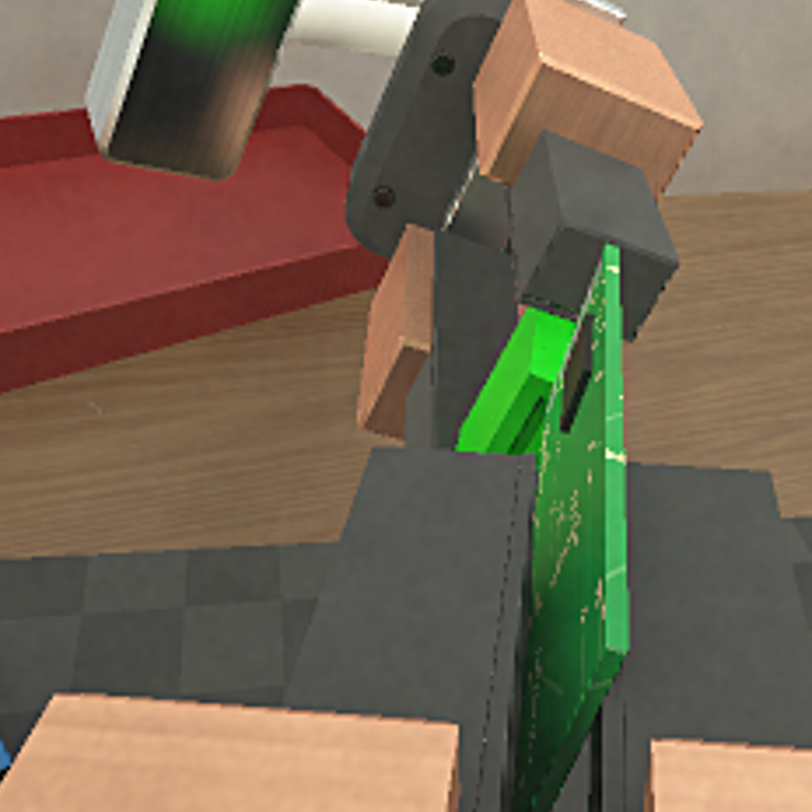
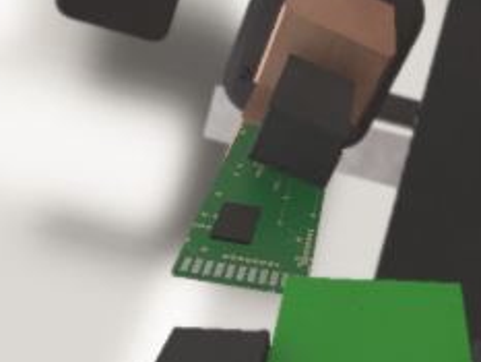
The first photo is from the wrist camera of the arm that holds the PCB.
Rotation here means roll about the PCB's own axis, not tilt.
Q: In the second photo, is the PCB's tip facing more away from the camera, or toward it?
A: toward
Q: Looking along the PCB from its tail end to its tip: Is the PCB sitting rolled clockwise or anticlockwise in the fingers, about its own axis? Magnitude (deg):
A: clockwise, 15°
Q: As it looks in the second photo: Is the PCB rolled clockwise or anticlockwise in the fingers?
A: anticlockwise
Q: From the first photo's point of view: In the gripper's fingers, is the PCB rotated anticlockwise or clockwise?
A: clockwise
